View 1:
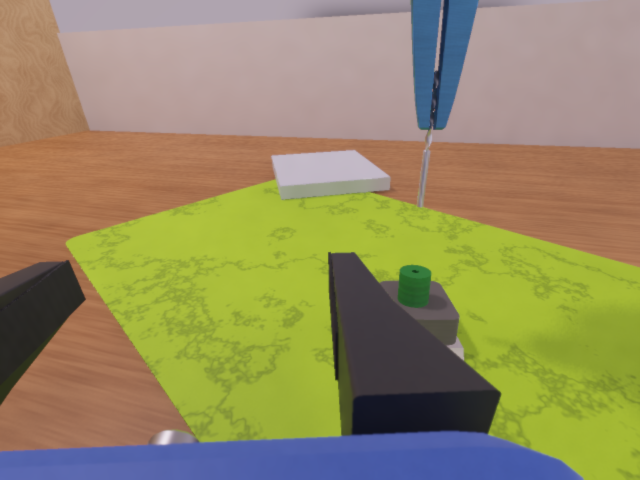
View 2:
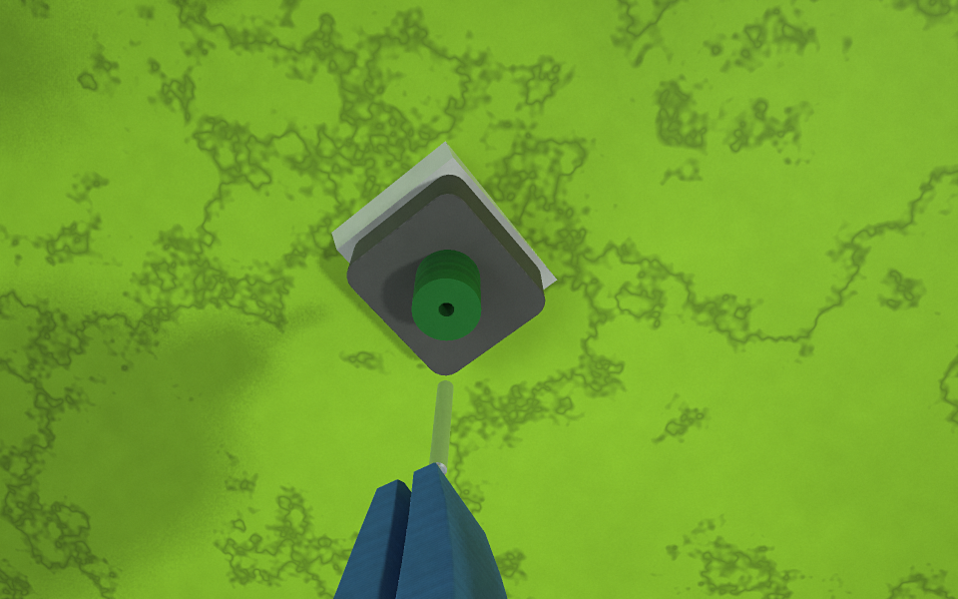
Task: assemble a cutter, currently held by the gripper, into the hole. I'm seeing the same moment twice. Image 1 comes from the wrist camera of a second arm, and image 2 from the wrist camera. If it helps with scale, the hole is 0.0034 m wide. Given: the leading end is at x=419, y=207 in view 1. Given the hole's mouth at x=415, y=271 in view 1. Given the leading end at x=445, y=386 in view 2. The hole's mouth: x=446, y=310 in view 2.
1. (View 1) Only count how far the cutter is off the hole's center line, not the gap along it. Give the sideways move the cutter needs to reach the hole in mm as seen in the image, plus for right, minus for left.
+1 mm
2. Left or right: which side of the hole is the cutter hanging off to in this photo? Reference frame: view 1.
left
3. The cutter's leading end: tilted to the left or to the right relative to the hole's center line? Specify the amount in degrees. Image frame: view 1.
left, 2 deg
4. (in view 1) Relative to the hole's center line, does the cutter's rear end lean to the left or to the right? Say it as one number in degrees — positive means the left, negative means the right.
-2
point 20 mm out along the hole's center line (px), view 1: x=418, y=232
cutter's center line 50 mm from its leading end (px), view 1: x=435, y=85
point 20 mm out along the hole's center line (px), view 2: x=444, y=355
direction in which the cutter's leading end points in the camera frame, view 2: [0.02, -0.46, 0.89]
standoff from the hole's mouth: 32 mm
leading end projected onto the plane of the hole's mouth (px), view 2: x=449, y=308
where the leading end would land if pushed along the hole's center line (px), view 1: x=414, y=271
